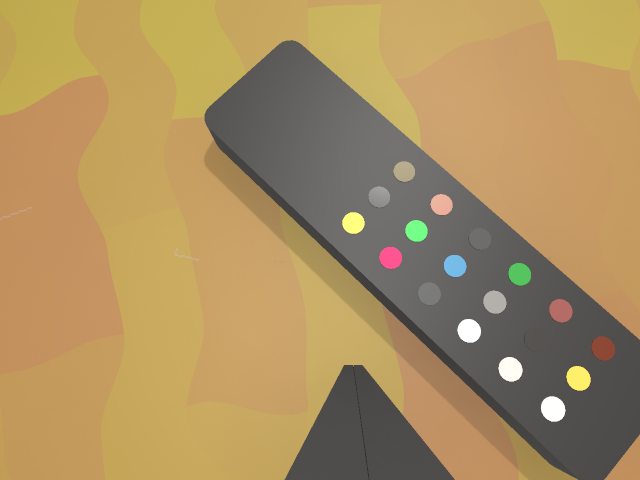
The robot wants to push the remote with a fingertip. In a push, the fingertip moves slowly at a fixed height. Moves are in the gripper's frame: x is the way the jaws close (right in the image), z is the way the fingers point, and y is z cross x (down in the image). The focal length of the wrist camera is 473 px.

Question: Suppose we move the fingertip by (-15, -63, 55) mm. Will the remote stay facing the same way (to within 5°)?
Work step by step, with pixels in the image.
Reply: The push goes from (352, 380) to (304, 138).
In the image, it goes mostly up.
The center of mass is at (420, 245).
The push's line passes left of the center of mass.
Pushing up, left of the center of mass, turns it clockwise.
Answer: No.

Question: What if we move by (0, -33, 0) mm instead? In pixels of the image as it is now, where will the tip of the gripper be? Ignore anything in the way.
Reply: (355, 295)

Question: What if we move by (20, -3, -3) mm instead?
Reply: (417, 380)
